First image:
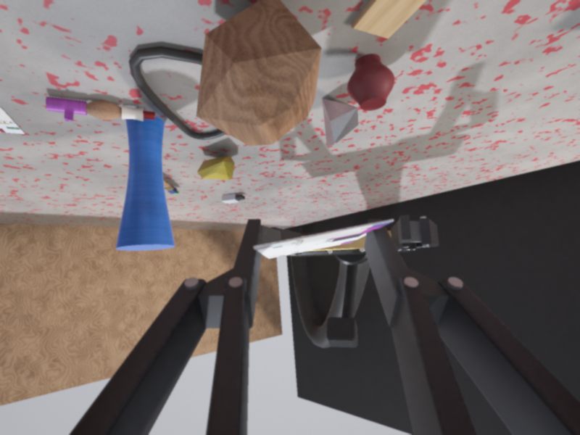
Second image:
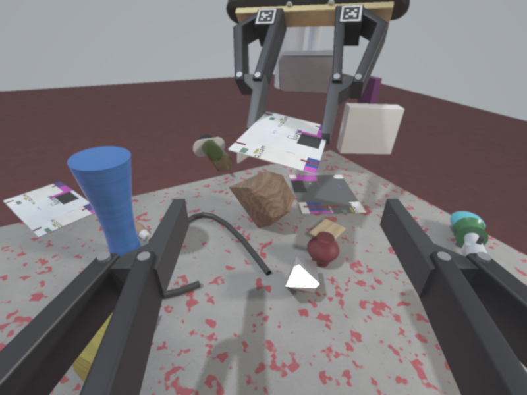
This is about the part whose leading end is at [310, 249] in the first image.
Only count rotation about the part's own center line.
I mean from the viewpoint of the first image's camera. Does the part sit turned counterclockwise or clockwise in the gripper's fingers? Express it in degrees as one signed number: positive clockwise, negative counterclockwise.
-11
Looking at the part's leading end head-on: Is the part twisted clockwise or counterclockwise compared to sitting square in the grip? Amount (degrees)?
clockwise, 11°
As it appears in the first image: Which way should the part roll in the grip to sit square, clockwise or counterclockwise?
clockwise
